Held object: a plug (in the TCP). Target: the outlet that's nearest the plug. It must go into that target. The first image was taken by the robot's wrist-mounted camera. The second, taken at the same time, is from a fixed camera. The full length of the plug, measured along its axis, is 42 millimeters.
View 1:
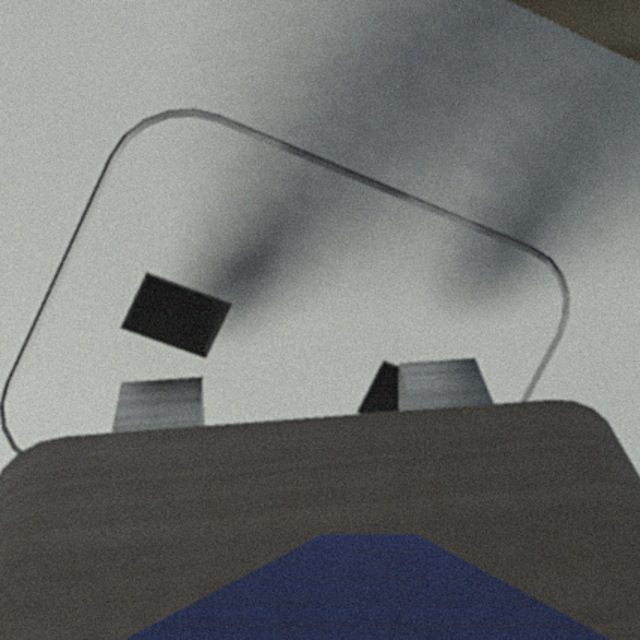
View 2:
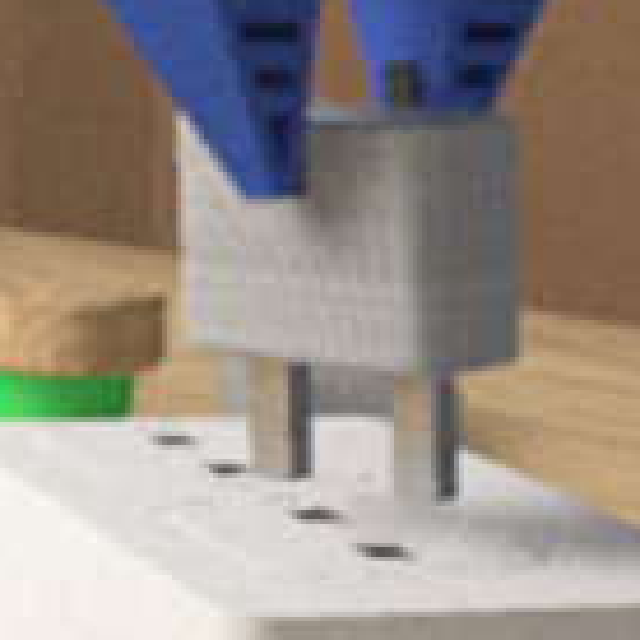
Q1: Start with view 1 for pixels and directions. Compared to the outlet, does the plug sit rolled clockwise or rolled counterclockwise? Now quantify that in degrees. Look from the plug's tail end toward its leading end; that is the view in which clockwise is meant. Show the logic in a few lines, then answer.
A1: Across its leading end, its midline runs from (123, 400) to (472, 375)
Matched to the outlet, that would run from (137, 329) to (453, 441)
So it's rolled about 26° counterclockwise
Final answer: Counterclockwise, 26 degrees

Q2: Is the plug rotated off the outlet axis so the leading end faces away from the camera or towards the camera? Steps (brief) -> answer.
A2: Leading end at (302, 387)
10 mm back along its center line: (311, 471)
If it were straight, that would be at (315, 463)
The difference has a component of 7.4 px away from the camera
At about 12.37 px/mm, that's 7.4 / 12.37 = 0.6 mm
Its tail end leans asin(0.6 / 10) = 3° that way, so its leading end points towards the camera
Final answer: Towards
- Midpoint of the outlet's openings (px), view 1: (296, 359)
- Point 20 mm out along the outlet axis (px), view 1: (321, 513)
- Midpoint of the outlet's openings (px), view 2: (349, 533)
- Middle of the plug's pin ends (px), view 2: (352, 489)
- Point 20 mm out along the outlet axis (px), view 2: (356, 355)
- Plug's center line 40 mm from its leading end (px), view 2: (343, 133)
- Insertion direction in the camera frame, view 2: [-0.04, 1.00, 0.06]
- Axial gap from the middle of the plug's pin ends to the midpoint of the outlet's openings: 4.9 mm
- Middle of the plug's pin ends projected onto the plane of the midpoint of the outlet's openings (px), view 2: (351, 533)
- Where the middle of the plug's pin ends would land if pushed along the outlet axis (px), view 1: (297, 357)
